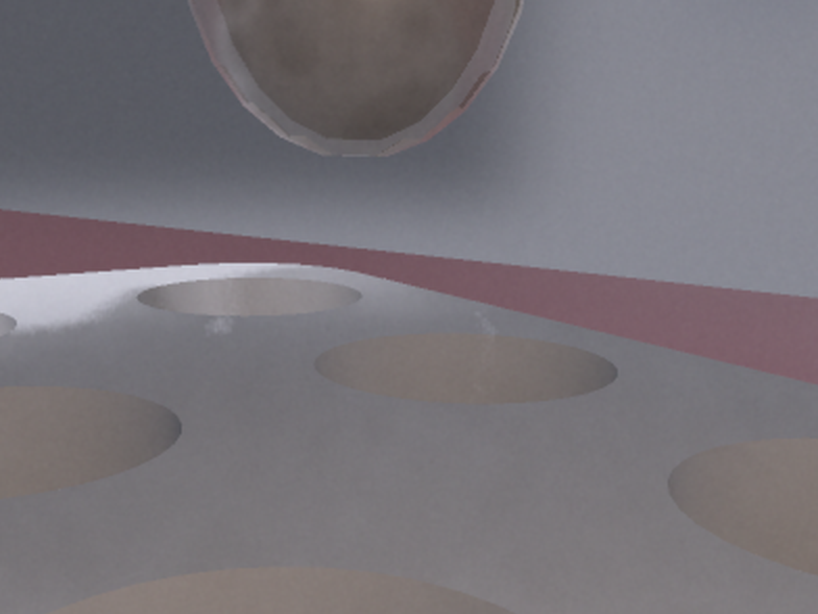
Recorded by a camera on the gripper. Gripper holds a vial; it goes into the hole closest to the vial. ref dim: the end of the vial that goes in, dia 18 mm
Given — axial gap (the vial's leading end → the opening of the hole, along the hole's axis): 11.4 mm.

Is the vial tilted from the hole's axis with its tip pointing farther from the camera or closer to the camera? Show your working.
If it were straight, the vial would be seen about 88° from end-on
It's seen about 90° from end-on
Its back end leans 90 - 88 = 2° farther from the camera, so its tip points closer to the camera
So: closer
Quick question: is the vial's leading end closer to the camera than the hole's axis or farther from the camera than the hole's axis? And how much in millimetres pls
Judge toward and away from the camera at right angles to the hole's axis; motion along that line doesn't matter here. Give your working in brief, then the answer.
Tip at [354, 156], hole at [464, 363]
Gap along the axis ≈ 11.4 mm
Pushed straight in, it lands at [353, 369]
Its miss has a component of 7.9 px closer to the camera
Scale that way ≈ 3.64 px/mm
Offset = 7.9 / 3.64 = 2.2 mm
So: closer, 2.2 mm
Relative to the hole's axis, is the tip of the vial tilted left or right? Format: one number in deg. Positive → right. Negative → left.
0
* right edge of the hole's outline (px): [615, 366]
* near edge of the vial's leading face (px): [352, 155]
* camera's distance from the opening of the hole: 6.5 cm
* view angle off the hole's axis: 78°
